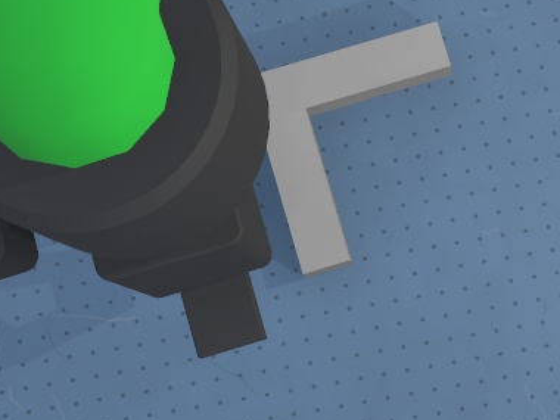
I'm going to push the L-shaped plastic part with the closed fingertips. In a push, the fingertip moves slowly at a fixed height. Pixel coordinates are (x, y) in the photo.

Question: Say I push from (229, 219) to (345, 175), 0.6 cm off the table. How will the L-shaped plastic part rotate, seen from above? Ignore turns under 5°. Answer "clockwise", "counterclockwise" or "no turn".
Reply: counterclockwise
